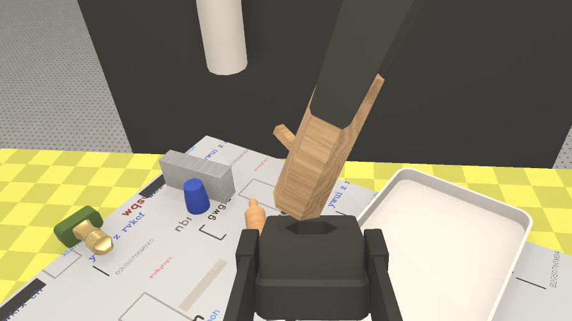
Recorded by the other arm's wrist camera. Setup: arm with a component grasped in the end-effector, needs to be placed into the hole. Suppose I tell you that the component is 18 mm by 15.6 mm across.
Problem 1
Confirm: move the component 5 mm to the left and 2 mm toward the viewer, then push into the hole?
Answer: Not yet. That move goes the wrong way. Swing the component's tail end 22° to the left and 18° away from the viewer, pivoting on its tip. Roll it 17° anticlockwise, as seen from its tail end. Shift the component 5 mm to the right and 2 mm toward the viewer. Then guide it straight in.
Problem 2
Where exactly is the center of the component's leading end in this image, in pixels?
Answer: [295, 204]
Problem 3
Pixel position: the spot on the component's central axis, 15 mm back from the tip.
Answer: [311, 167]
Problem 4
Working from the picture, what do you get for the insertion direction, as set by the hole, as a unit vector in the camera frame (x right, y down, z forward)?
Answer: [0.02, 0.99, 0.14]
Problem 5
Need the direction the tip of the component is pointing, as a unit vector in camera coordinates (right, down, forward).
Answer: [-0.34, 0.84, 0.43]
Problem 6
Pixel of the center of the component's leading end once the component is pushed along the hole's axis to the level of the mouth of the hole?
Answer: [296, 225]
